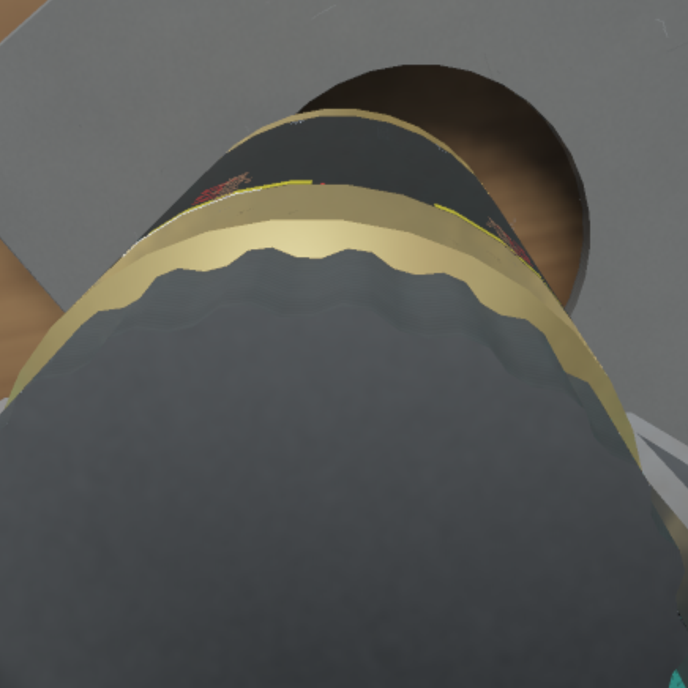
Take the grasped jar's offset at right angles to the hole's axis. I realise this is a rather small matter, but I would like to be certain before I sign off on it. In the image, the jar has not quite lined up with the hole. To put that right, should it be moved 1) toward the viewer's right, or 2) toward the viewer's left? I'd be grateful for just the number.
1

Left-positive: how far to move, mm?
-11.8 mm

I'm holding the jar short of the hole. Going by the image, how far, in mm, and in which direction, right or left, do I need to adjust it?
11.8 mm, right

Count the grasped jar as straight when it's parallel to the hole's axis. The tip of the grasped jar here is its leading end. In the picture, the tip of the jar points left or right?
right
